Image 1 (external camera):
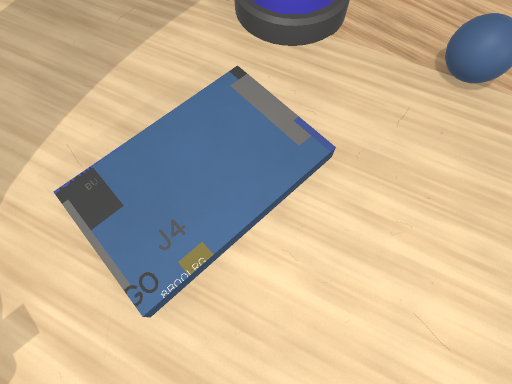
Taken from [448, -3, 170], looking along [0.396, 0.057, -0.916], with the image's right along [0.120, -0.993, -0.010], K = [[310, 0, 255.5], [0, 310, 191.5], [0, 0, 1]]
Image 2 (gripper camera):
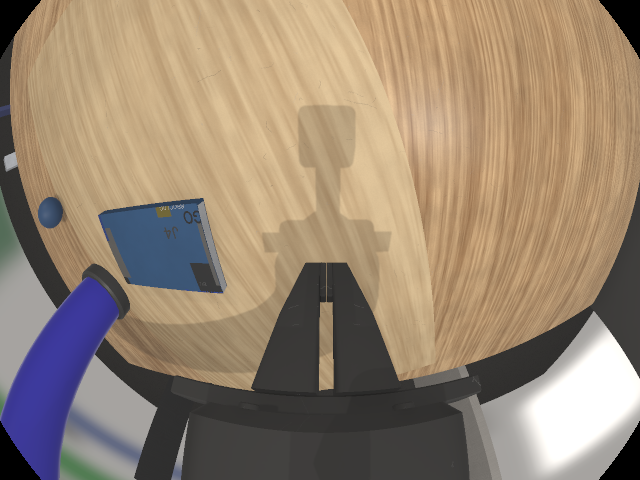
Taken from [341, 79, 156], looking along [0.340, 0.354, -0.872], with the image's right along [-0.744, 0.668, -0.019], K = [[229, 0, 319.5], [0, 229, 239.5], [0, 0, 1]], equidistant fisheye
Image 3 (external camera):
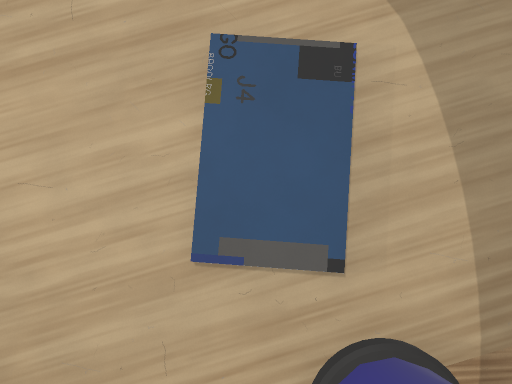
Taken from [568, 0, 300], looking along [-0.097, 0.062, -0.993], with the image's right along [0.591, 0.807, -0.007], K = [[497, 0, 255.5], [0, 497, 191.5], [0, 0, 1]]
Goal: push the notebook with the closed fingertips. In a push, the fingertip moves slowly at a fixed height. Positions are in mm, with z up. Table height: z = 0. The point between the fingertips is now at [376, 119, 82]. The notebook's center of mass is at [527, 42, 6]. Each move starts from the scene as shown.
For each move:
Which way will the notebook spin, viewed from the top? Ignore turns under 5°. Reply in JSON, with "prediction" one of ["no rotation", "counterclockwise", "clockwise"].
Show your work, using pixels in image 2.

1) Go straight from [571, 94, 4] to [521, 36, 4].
Center of mass: [154, 249]
Path: [178, 300] to [152, 241]
The line of the push goes through the center of mass.
That leaves almost no lever to turn it.
Answer: {"prediction": "no rotation"}

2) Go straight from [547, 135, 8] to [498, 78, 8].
Center of mass: [154, 249]
Path: [215, 316] to [191, 259]
Looking along the push, its line passes 45 mm right of the center of mass.
Pushing on the right turns it counterclockwise.
Answer: {"prediction": "counterclockwise"}

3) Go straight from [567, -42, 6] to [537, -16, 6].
Center of mass: [154, 249]
Path: [96, 219] to [114, 217]
Looking along the push, its line passes 37 mm left of the center of mass.
Pushing on the left turns it clockwise.
Answer: {"prediction": "clockwise"}

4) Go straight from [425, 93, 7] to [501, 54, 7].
Center of mass: [154, 249]
Path: [252, 218] to [172, 243]
Looking along the push, its line passes 1 mm right of the center of mass.
That leaves almost no lever to turn it.
Answer: {"prediction": "no rotation"}

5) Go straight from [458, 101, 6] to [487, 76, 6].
Center of mass: [154, 249]
Path: [235, 249] to [196, 249]
The line of the push goes through the center of mass.
That leaves almost no lever to turn it.
Answer: {"prediction": "no rotation"}

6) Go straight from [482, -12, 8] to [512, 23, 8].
Center of mass: [154, 249]
Path: [131, 181] to [144, 228]
Looking along the push, its line passes 1 mm right of the center of mass.
That leaves almost no lever to turn it.
Answer: {"prediction": "no rotation"}
